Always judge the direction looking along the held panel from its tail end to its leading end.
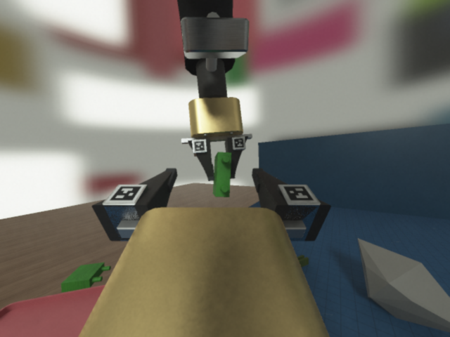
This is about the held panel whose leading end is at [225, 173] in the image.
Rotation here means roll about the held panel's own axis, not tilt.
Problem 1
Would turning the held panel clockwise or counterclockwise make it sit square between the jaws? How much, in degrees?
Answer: Clockwise, 8.6°
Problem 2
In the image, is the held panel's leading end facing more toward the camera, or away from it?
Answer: Toward
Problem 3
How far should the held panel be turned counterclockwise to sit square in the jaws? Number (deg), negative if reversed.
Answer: -8.6
